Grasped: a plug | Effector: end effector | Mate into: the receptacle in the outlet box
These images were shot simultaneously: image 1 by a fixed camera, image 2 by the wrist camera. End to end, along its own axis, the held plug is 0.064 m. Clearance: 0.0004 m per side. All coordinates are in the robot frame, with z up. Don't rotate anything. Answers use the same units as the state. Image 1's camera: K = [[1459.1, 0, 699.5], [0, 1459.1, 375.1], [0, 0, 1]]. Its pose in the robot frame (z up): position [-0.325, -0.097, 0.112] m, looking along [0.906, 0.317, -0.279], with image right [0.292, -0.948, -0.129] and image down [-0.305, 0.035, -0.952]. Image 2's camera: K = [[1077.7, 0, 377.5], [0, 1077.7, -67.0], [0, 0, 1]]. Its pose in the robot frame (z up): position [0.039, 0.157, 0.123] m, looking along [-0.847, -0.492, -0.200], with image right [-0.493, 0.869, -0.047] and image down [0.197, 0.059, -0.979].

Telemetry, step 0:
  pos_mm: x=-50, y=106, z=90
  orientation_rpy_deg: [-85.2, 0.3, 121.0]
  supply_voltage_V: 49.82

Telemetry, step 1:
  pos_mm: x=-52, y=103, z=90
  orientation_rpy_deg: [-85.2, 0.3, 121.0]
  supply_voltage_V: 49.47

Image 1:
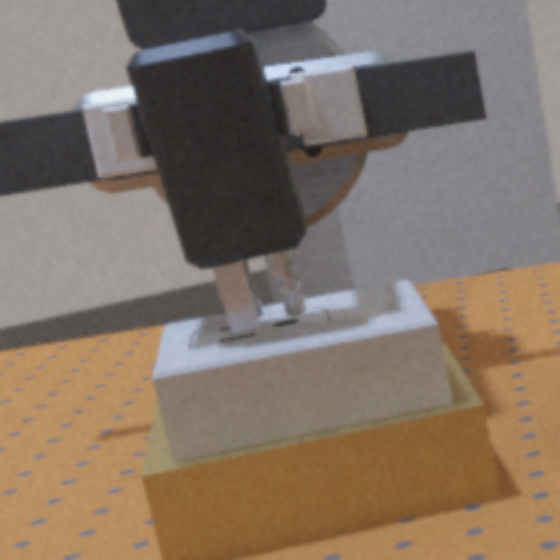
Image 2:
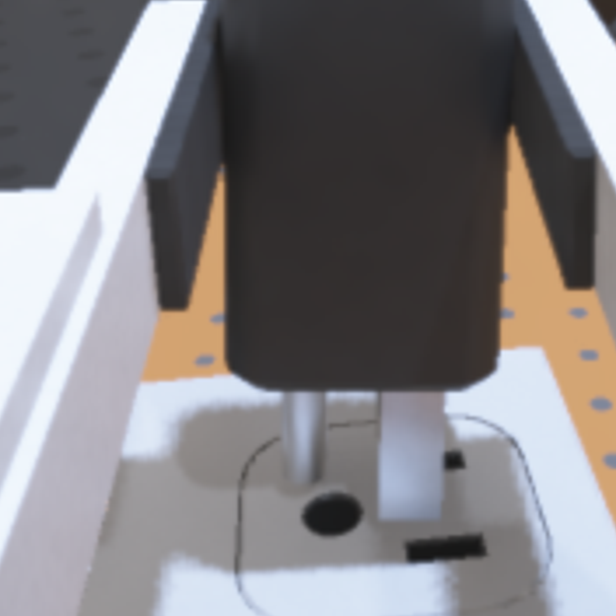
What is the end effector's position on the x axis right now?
-52 mm
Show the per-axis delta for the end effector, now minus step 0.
x=-2, y=-3, z=0
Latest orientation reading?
[-85.2, 0.3, 121.0]
